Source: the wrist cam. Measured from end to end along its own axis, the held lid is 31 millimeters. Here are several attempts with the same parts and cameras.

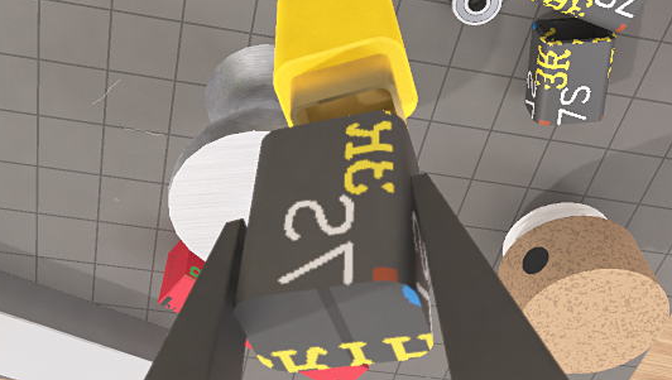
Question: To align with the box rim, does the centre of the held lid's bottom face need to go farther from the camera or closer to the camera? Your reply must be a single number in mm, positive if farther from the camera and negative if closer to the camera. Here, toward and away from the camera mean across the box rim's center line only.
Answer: +0.6

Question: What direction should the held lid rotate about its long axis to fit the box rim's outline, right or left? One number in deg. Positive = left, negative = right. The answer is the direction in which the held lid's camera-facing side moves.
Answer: 0.0
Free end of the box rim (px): (349, 124)
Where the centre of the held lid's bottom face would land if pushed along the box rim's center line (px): (337, 123)
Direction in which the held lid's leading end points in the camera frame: [0.05, -0.62, 0.78]
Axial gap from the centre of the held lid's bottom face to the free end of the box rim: 10.1 mm

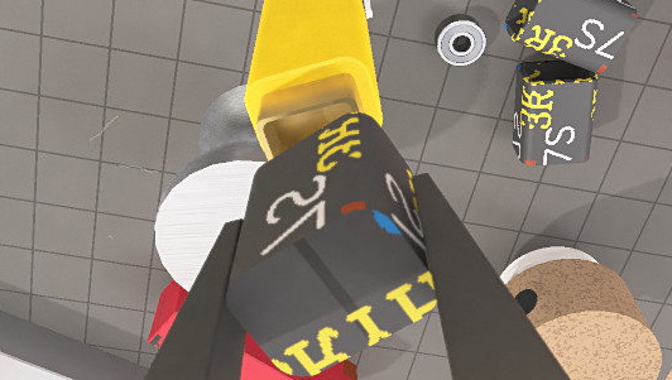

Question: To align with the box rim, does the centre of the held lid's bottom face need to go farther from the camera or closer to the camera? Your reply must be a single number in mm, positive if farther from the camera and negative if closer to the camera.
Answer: +0.3

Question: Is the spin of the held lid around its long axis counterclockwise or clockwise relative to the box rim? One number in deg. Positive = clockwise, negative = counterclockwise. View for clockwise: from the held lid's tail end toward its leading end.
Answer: -17.6
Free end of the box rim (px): (313, 138)
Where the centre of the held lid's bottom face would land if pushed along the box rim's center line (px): (331, 136)
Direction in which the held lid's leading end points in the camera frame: [0.02, -0.33, 0.94]
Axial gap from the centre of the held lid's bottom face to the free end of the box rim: 14.3 mm

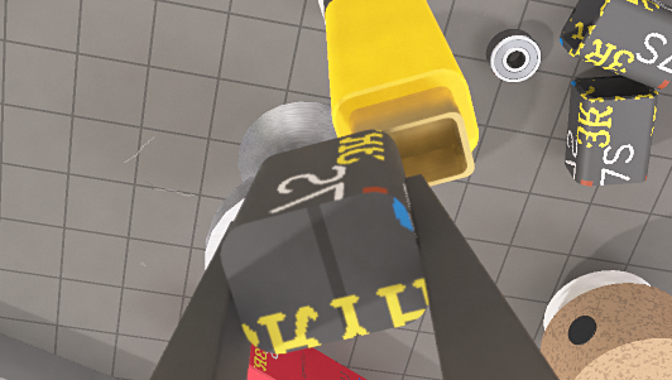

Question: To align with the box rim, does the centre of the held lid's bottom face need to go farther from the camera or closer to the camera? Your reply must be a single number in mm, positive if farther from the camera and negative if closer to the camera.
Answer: -1.4

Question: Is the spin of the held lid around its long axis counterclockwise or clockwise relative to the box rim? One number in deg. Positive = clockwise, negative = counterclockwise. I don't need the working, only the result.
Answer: 0.0
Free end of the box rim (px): (414, 156)
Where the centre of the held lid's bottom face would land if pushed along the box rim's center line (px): (334, 176)
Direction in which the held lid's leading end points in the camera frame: [0.06, -0.17, 0.98]
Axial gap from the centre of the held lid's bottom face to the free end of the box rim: 4.8 mm

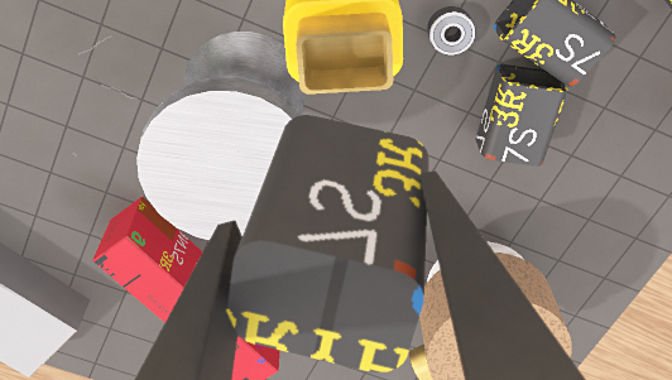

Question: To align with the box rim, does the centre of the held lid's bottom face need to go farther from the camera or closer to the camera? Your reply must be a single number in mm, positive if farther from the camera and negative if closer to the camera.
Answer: -5.3

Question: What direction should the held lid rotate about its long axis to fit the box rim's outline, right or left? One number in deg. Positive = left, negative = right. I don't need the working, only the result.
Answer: +13.1
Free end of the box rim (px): (345, 62)
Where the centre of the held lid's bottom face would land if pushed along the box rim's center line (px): (345, 87)
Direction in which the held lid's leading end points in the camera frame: [0.15, -0.45, 0.88]
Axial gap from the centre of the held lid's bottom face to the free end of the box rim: 31.2 mm

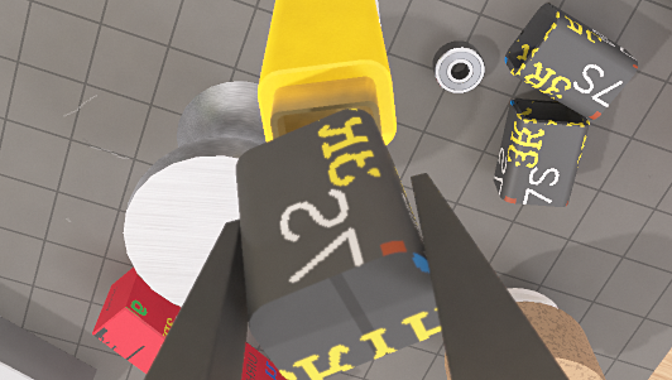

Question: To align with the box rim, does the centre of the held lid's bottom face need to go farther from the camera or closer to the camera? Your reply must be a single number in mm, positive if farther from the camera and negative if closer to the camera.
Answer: -0.2

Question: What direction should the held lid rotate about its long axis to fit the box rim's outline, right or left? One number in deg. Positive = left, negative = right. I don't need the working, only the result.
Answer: -14.7
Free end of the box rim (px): (327, 139)
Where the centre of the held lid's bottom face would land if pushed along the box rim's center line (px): (316, 140)
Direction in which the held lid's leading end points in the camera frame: [-0.15, -0.52, 0.84]
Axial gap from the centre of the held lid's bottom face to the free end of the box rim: 9.2 mm

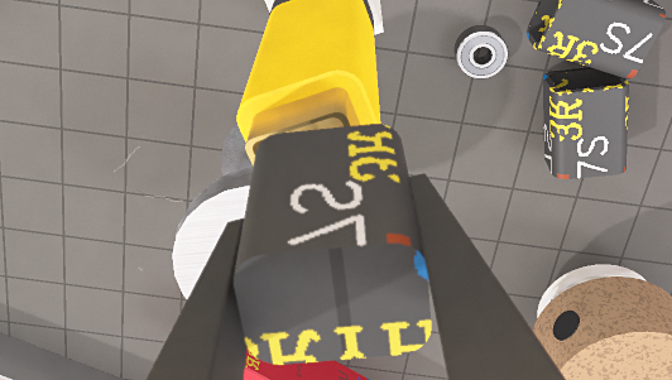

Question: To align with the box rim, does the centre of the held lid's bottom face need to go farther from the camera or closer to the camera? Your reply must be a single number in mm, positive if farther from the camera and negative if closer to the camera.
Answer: +1.7

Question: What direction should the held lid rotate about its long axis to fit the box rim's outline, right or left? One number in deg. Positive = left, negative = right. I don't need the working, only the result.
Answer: +14.1
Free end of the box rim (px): (305, 156)
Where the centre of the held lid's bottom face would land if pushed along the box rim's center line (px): (333, 150)
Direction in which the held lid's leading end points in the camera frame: [0.01, -0.41, 0.91]
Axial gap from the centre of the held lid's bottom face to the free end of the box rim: 8.2 mm

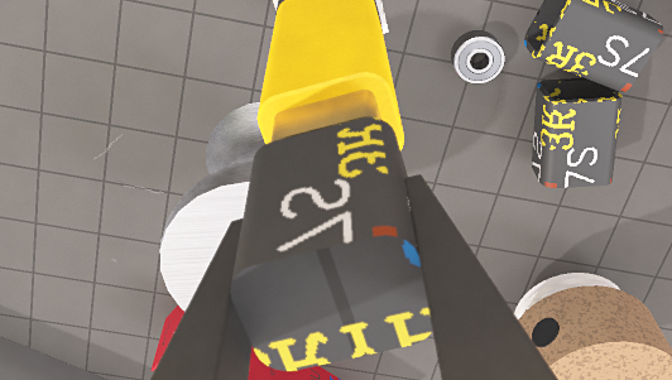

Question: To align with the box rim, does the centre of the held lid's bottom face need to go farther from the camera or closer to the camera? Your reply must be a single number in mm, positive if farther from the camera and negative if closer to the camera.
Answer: 0.0

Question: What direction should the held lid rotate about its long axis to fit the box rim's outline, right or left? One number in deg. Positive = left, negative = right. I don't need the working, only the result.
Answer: 0.0
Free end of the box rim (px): (331, 159)
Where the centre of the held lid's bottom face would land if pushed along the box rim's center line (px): (331, 159)
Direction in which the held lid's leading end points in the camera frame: [0.01, -0.41, 0.91]
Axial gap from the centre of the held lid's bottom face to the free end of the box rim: 4.9 mm

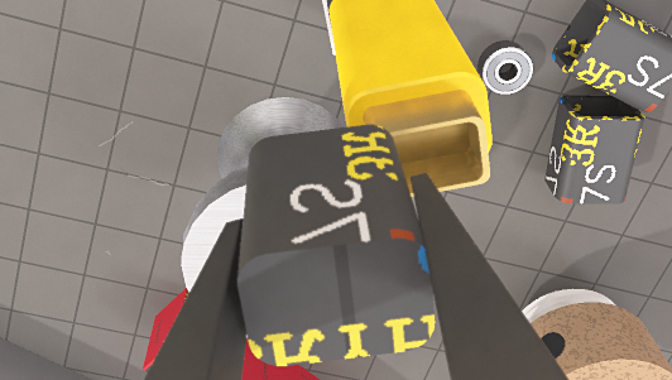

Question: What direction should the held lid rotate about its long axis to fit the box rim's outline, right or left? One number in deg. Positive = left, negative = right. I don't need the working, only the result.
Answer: +4.7
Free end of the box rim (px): (430, 159)
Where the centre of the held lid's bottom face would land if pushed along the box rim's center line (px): (324, 176)
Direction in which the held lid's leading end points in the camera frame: [-0.05, -0.39, 0.92]
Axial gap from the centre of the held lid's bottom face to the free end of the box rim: 0.4 mm
